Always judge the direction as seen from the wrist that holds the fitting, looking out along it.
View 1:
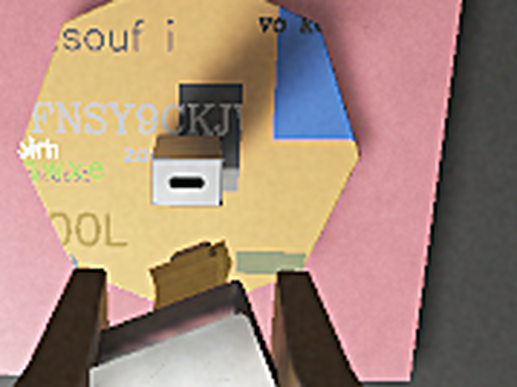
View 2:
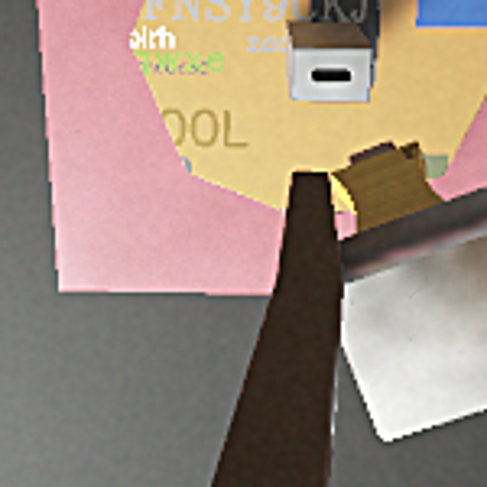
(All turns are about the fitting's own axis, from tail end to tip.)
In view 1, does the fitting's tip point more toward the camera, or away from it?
away
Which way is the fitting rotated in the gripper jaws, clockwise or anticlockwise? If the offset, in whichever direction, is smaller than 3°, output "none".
anticlockwise
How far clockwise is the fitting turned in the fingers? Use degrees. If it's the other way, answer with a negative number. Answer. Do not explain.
-23
